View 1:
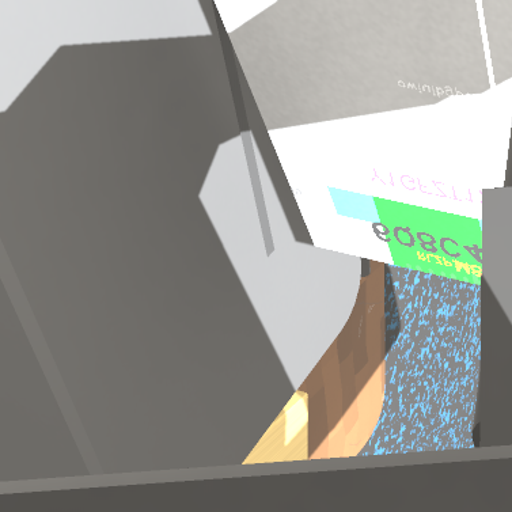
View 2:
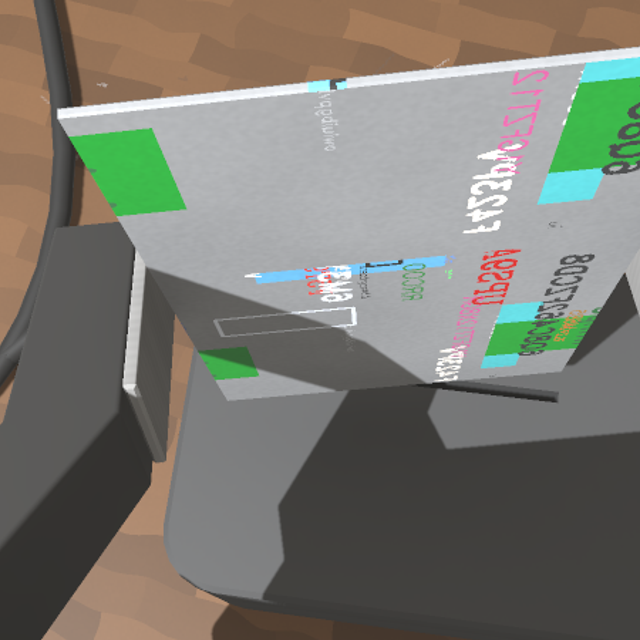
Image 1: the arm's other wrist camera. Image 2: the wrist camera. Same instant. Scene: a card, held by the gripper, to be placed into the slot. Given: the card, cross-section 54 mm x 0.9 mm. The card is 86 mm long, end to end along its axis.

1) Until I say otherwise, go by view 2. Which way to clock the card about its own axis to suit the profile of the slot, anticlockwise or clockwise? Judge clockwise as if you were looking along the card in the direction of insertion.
Clockwise
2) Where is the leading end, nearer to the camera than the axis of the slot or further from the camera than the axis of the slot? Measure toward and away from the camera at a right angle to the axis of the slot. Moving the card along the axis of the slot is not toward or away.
Nearer
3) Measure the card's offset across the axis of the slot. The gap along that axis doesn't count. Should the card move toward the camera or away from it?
away
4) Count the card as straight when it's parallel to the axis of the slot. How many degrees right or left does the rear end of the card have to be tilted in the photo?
2° right.
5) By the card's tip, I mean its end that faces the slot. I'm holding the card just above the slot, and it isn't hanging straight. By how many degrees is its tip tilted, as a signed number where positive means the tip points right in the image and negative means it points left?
2°
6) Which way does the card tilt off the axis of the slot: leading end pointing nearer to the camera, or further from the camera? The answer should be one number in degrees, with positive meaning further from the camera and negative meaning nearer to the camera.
1
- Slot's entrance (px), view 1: [233, 76]
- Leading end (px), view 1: [253, 93]
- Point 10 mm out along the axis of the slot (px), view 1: [307, 92]
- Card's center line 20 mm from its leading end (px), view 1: [407, 123]
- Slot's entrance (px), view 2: [392, 378]
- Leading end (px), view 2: [392, 384]
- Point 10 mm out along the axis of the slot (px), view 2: [395, 360]
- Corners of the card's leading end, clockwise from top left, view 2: [235, 395], [551, 367], [552, 372], [236, 400]
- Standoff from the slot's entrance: 4 mm
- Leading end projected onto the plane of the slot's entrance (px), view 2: [391, 391]
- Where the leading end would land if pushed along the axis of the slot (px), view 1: [222, 86]
